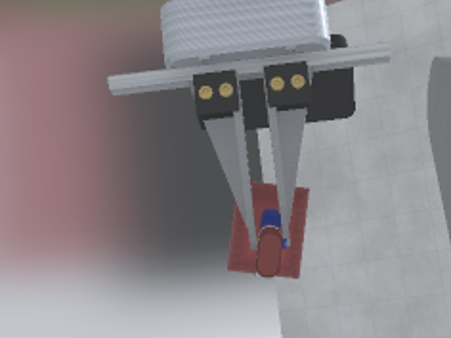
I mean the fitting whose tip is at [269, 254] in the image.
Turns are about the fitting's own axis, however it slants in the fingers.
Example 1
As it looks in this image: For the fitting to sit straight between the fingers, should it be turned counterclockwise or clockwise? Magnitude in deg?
counterclockwise, 14 degrees
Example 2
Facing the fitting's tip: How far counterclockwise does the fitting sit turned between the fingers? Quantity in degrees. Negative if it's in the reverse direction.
-14
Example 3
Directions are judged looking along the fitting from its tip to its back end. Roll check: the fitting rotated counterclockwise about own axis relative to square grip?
no
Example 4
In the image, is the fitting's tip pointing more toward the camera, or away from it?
toward
